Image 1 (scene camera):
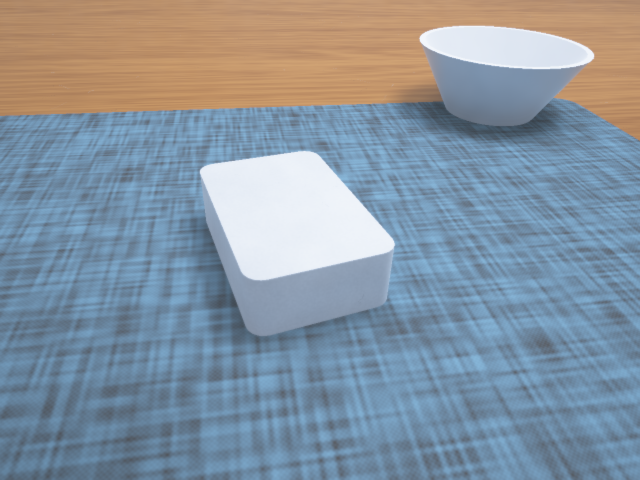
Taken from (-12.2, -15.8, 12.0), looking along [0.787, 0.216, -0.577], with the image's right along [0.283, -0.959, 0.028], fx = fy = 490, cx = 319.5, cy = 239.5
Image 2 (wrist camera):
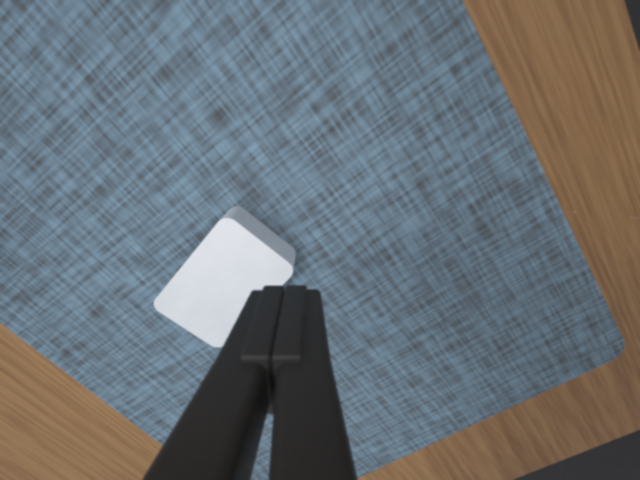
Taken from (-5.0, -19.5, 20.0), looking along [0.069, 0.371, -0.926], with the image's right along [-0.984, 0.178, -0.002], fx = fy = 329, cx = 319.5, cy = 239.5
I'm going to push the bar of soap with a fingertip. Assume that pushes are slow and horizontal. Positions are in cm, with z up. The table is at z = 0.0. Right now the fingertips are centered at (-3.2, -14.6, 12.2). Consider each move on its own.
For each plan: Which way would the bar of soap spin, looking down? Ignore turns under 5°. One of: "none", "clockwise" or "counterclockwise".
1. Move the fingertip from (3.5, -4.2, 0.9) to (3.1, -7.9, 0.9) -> clockwise
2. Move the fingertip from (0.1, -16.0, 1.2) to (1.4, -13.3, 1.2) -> none
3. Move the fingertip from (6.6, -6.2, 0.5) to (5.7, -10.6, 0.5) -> clockwise
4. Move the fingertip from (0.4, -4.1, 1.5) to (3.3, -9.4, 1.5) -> clockwise
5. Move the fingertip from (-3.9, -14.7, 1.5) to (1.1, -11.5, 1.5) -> none
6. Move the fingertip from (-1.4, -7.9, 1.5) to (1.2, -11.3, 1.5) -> counterclockwise
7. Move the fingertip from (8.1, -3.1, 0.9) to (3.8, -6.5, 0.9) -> counterclockwise
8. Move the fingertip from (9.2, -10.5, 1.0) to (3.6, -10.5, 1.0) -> counterclockwise
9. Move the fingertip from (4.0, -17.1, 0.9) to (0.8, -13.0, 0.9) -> clockwise
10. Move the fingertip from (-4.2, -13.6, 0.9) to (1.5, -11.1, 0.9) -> none
